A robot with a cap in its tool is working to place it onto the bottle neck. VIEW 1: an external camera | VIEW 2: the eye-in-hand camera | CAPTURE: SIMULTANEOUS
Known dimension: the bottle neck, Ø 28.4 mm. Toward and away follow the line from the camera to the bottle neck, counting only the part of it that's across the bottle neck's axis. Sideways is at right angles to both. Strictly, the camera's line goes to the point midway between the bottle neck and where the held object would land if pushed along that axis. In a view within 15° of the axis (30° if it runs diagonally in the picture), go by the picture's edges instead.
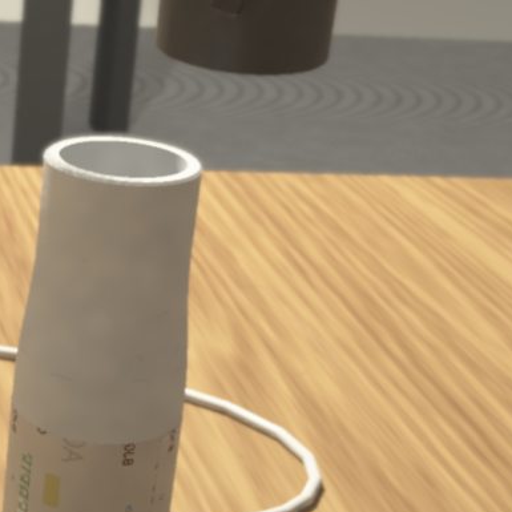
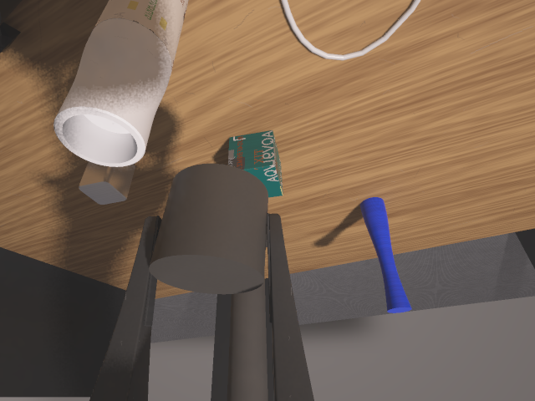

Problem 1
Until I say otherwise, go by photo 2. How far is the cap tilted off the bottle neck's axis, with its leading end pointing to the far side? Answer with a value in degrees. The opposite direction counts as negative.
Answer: -2

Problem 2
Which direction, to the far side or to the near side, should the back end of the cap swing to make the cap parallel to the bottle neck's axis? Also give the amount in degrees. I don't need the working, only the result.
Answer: 2° to the near side

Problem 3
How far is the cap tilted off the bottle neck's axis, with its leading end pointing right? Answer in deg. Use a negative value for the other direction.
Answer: +4

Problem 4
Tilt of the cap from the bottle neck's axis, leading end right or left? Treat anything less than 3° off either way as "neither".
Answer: right
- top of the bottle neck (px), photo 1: (123, 158)
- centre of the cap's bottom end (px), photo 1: (240, 49)
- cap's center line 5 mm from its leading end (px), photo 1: (244, 24)
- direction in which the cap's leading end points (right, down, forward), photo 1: [-0.05, 0.89, 0.46]
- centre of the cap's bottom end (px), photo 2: (220, 193)
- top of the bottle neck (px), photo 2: (101, 141)
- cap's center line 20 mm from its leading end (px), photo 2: (212, 245)
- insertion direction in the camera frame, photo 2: [-0.03, -0.83, 0.55]
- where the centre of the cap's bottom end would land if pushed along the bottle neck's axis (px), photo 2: (222, 164)
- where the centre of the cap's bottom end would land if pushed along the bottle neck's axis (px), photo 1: (231, 117)
